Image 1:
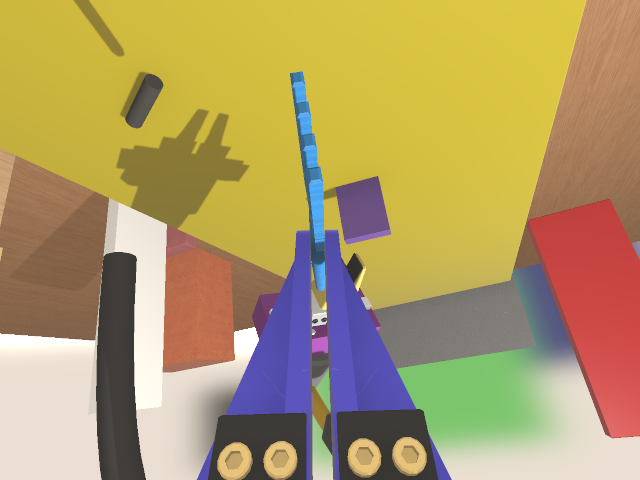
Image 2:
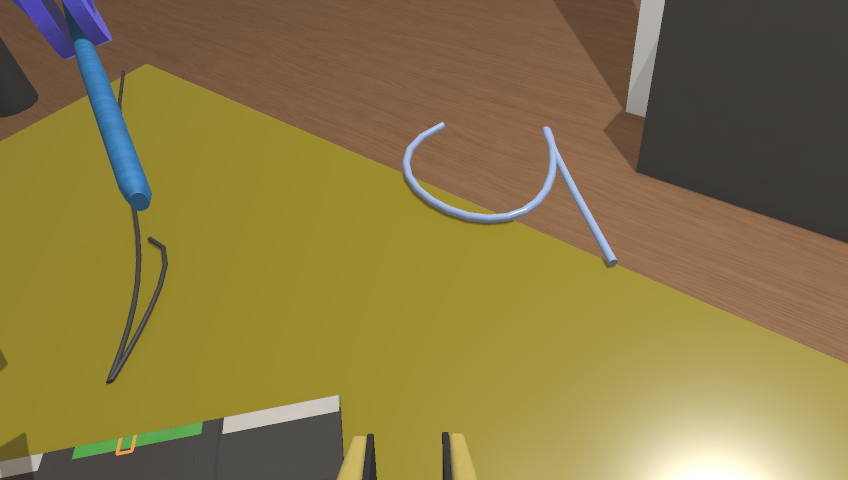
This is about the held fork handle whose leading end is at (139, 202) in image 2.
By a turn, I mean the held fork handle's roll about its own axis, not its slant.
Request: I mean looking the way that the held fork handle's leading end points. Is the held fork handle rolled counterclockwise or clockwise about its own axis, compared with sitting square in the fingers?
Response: counterclockwise

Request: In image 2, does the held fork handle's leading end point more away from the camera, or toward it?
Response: toward

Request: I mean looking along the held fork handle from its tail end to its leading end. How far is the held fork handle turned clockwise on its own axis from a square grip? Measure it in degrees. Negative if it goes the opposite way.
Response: -8

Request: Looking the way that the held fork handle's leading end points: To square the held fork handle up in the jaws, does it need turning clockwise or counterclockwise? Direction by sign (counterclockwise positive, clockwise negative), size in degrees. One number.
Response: -8
